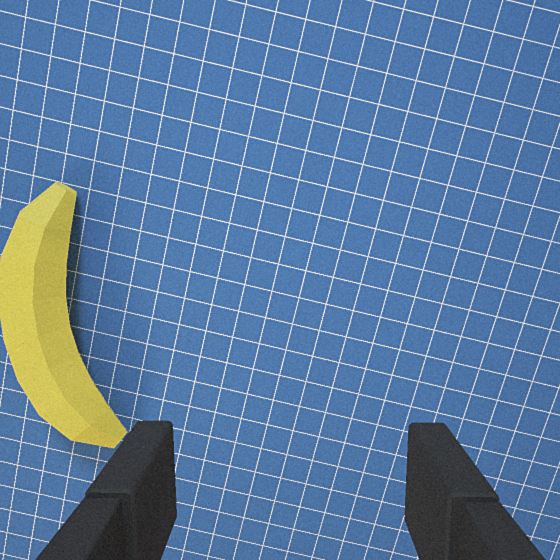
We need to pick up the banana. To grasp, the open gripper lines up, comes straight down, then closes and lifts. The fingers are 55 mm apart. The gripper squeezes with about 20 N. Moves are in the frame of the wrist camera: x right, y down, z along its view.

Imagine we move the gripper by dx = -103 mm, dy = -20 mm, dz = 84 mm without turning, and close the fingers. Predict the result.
It's held firmly, and lifts cleanly.
